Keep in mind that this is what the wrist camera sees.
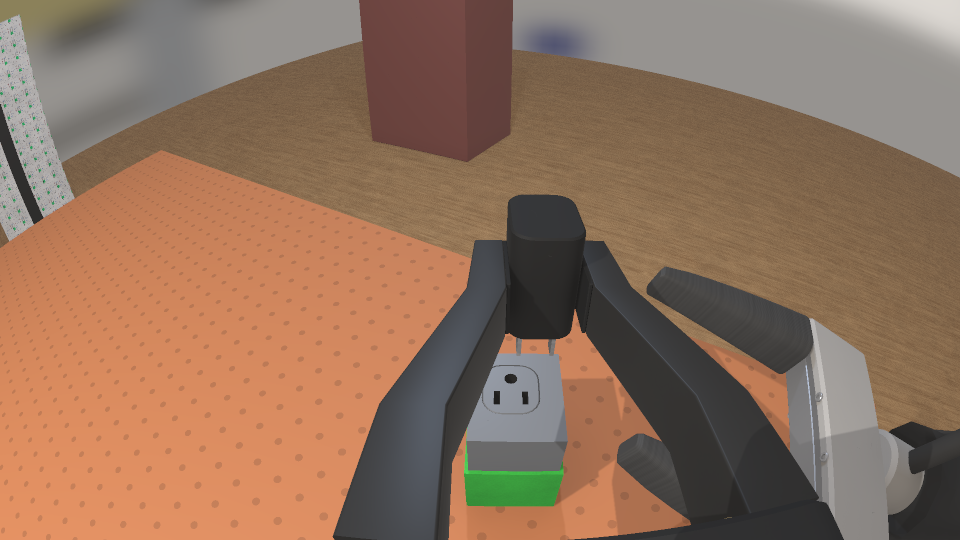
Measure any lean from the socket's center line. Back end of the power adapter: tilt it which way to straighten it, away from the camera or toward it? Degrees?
Toward the camera, 4°

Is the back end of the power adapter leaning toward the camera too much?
No

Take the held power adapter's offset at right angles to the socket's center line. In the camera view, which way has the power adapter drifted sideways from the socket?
To the right

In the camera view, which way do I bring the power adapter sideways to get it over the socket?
To the left

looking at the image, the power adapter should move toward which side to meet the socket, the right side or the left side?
the left side

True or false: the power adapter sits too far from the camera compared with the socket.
False

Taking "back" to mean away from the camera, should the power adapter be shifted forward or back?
back

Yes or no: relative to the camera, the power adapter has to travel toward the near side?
No
